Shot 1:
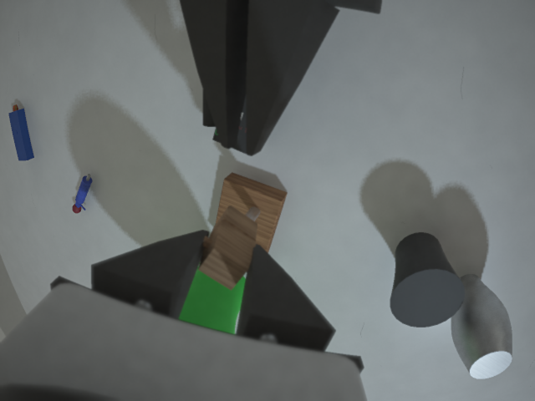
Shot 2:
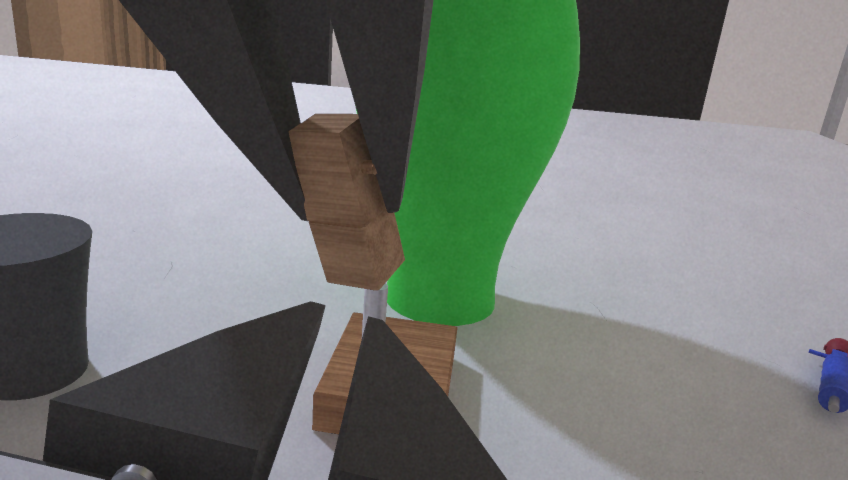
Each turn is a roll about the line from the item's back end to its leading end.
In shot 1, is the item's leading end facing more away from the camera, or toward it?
away
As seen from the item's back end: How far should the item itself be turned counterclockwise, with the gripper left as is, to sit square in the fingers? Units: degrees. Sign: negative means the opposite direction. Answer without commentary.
21
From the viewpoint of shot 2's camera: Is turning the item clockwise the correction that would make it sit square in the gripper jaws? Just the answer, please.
no
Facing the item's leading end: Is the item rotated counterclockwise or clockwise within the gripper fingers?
counterclockwise
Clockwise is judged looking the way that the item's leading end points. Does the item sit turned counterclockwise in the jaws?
no
